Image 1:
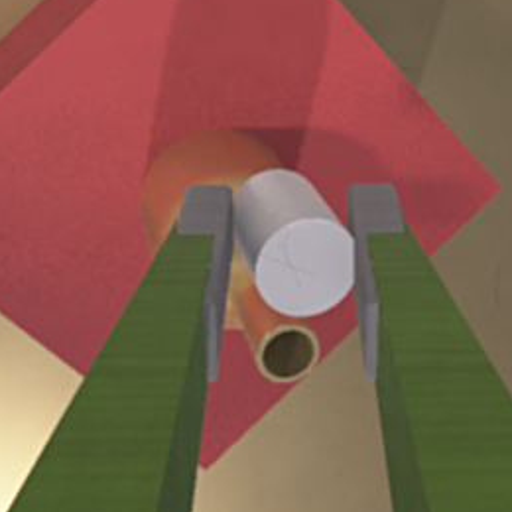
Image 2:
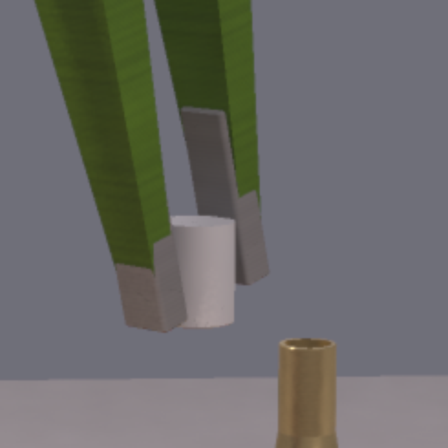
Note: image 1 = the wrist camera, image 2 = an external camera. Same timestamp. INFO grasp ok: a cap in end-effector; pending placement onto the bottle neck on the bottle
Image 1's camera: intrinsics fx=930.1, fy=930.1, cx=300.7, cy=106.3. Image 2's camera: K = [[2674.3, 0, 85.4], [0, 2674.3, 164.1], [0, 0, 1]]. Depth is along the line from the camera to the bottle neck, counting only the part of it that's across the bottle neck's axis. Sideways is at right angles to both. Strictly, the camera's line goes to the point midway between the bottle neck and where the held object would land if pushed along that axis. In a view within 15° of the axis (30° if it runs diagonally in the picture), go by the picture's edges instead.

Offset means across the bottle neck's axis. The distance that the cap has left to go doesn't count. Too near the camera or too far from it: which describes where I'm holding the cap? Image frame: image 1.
Too near the camera.
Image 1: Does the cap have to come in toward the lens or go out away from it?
out
